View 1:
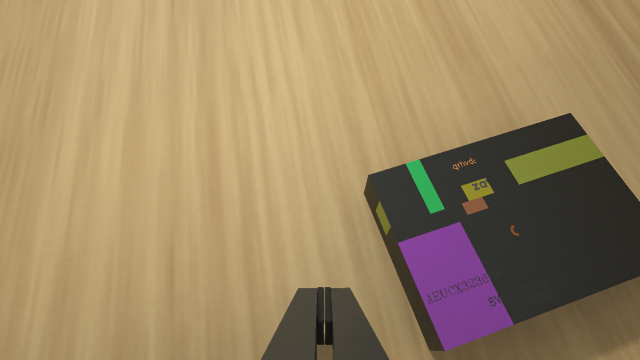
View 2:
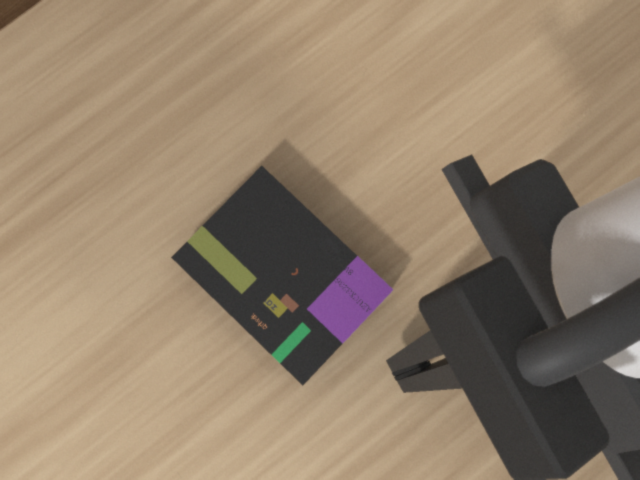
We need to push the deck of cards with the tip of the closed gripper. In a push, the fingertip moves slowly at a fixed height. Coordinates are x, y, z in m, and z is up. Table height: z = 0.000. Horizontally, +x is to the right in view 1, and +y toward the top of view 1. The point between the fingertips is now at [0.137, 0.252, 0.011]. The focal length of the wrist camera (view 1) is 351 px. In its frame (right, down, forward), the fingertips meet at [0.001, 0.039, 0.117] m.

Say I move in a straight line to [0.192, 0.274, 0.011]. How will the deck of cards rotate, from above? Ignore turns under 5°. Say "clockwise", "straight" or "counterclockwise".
straight
